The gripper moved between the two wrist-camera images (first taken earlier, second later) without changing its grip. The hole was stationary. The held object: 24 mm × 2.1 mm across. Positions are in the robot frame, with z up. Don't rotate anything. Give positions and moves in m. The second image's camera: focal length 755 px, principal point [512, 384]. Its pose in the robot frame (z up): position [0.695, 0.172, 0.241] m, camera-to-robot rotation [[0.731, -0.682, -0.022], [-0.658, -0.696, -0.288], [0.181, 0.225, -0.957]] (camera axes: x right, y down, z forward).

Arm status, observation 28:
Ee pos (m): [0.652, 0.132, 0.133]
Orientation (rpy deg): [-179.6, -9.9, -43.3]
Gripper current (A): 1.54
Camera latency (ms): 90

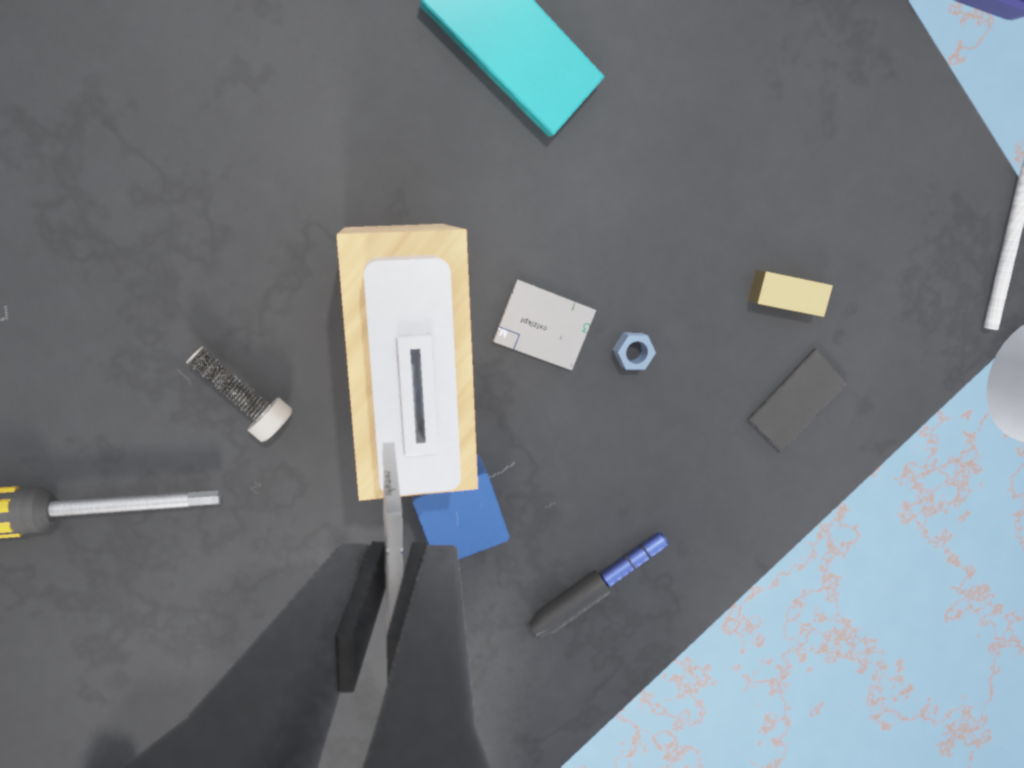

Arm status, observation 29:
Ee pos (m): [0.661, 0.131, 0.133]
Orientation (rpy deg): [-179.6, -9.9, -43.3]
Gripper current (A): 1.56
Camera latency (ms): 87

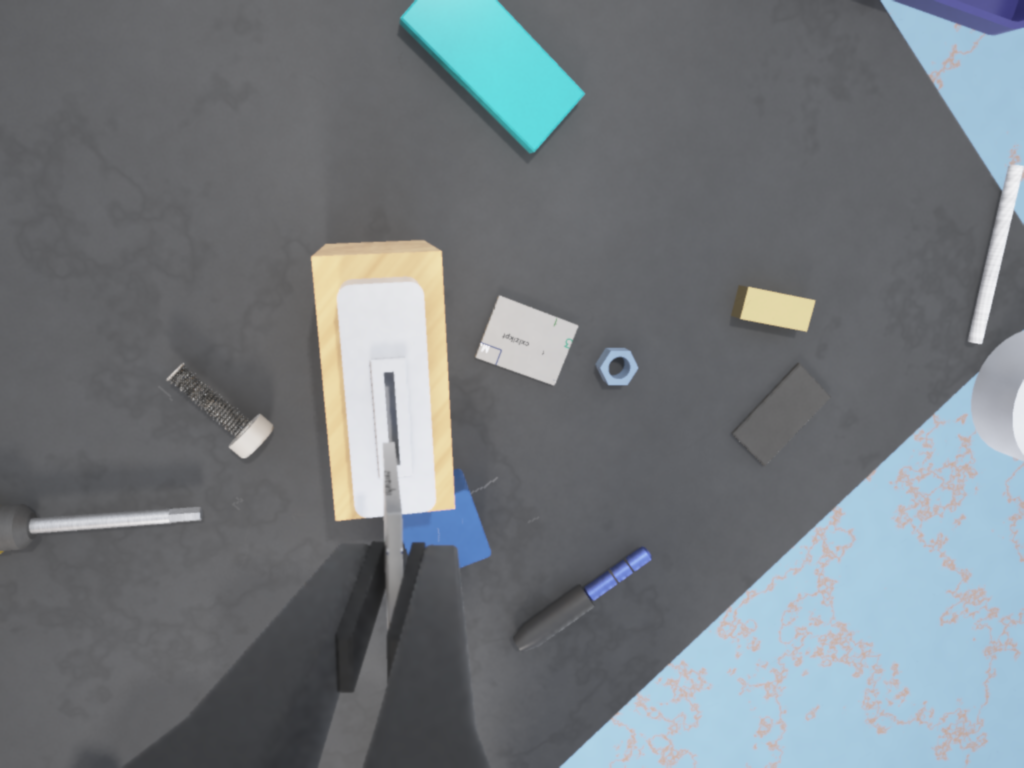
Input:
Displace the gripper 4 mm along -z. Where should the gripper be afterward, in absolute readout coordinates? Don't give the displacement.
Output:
[0.661, 0.131, 0.129]
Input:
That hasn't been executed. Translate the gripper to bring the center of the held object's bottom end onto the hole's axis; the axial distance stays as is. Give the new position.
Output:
[0.663, 0.130, 0.133]
